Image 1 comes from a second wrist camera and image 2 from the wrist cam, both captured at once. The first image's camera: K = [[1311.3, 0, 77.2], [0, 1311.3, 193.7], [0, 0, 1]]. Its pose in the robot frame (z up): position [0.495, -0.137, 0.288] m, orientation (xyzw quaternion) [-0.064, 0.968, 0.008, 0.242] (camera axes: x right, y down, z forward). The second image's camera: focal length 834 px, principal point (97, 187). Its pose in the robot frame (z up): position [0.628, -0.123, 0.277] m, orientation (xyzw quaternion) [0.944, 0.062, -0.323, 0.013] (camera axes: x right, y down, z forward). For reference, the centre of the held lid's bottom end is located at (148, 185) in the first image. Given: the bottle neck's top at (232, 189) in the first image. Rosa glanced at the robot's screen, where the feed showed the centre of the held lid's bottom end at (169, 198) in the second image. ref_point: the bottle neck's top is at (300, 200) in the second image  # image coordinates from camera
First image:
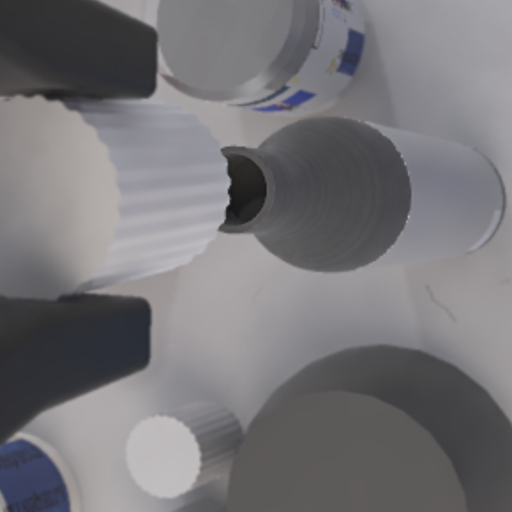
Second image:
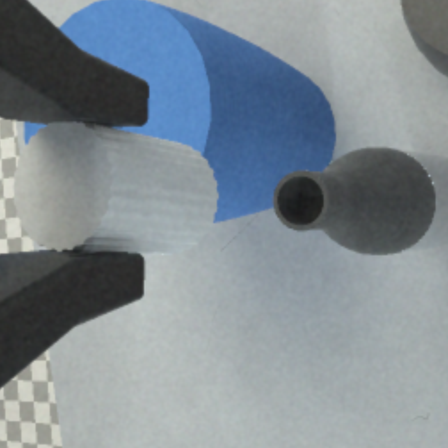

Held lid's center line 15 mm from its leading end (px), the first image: (86, 192)
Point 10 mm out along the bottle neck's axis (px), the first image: (203, 188)
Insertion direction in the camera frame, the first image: [0.47, 0.01, 0.88]
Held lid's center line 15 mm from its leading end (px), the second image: (113, 191)
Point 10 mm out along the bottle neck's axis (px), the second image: (277, 200)
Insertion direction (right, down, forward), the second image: [0.61, 0.01, 0.79]
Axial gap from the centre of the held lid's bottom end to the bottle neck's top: 39 mm
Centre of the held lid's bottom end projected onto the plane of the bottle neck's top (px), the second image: (274, 199)
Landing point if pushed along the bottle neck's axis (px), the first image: (271, 191)
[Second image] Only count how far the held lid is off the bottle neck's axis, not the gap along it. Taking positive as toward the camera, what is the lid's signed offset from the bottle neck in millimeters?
-6 mm
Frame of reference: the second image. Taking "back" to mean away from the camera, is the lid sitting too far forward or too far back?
too far back
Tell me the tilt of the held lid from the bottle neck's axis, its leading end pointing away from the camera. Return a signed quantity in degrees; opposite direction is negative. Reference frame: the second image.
-1
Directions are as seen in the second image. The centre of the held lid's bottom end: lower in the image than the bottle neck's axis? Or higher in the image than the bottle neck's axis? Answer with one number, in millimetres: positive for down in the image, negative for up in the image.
0
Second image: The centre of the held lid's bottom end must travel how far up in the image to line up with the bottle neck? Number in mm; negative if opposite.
0
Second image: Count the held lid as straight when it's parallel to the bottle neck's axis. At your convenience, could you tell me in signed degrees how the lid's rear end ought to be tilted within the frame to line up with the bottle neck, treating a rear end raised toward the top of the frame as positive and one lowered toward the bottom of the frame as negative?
-4°
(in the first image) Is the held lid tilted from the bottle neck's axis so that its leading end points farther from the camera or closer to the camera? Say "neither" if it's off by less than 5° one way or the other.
neither
